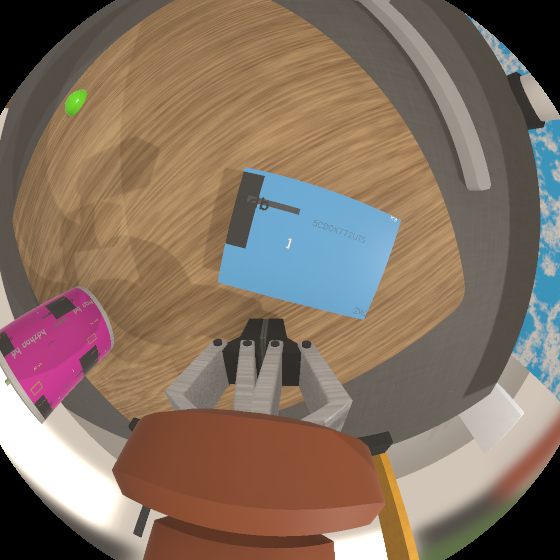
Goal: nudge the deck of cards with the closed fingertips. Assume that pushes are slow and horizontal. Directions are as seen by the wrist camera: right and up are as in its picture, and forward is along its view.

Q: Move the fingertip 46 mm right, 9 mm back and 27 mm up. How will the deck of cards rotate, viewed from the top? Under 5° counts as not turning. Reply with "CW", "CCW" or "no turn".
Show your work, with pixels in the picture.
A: The push goes from [266, 334] to [342, 292].
In the picture, it goes mostly right.
The center of mass is at [310, 246].
The push's line passes below the center of mass.
Pushing right, below the center of mass, turns it counterclockwise.
Answer: CCW

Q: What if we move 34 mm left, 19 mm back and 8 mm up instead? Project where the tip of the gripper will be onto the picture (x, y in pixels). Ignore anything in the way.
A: [204, 328]
